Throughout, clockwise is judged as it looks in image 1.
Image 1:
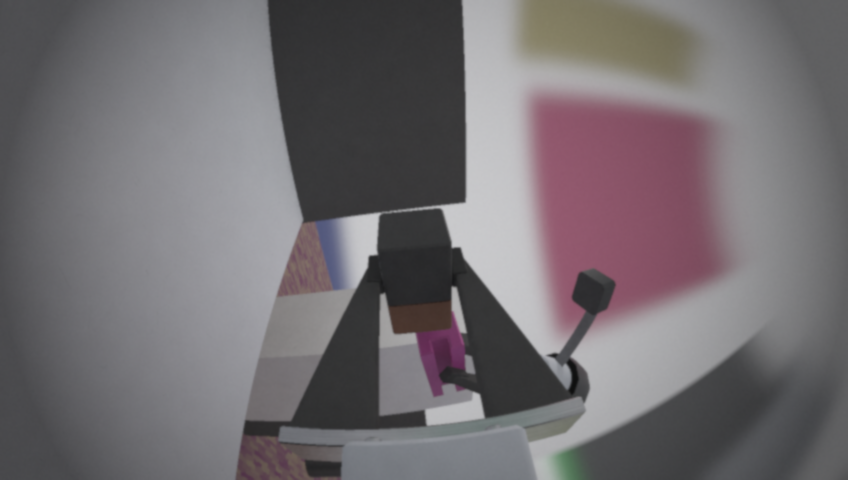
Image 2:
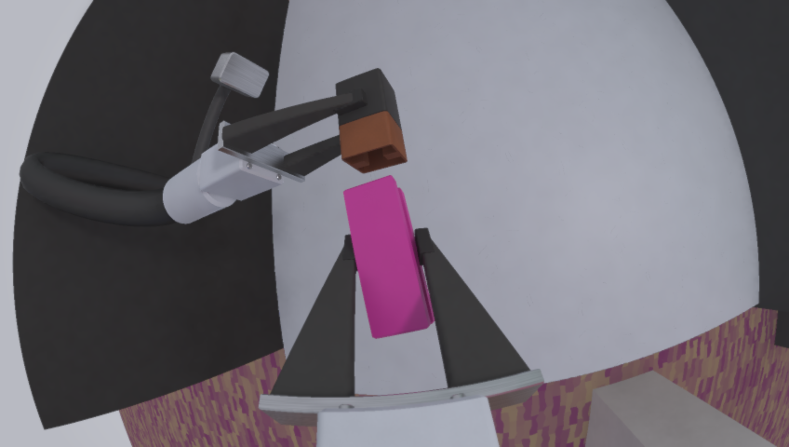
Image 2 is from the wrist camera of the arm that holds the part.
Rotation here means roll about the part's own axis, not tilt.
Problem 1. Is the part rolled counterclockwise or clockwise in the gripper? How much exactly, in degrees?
Clockwise, 15°

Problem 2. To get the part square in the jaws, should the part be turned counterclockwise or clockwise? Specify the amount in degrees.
Counterclockwise, 15°
